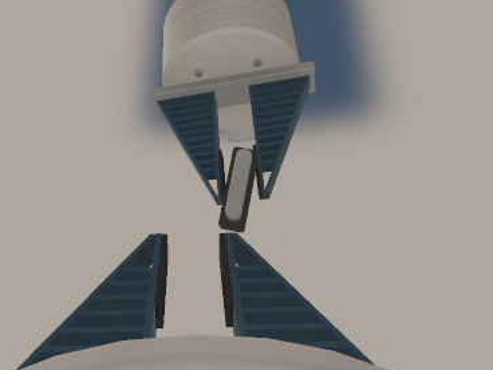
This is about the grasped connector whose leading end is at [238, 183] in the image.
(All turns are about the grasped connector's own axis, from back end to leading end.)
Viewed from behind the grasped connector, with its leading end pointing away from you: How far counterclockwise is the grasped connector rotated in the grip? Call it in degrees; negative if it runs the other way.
18

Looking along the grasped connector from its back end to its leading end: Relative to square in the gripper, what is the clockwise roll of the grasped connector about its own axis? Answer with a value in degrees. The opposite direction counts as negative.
-18

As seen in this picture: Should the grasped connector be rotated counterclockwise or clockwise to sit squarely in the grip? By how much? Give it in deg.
18° counterclockwise

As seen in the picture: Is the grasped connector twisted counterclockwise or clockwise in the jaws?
clockwise
